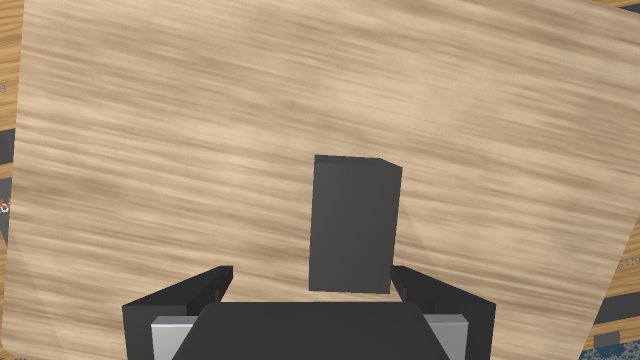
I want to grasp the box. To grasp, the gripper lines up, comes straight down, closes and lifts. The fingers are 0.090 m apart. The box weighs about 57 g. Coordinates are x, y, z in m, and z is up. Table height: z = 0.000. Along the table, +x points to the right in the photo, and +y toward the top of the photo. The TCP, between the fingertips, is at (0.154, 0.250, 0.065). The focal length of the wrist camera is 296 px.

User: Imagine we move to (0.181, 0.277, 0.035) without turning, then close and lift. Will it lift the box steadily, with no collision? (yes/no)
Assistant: yes

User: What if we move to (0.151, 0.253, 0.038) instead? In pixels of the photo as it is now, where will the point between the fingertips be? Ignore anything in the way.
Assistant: (307, 248)

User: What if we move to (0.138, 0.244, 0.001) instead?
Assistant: (293, 240)

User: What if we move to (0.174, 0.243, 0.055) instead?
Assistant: (345, 274)

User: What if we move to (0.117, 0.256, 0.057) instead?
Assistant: (250, 256)
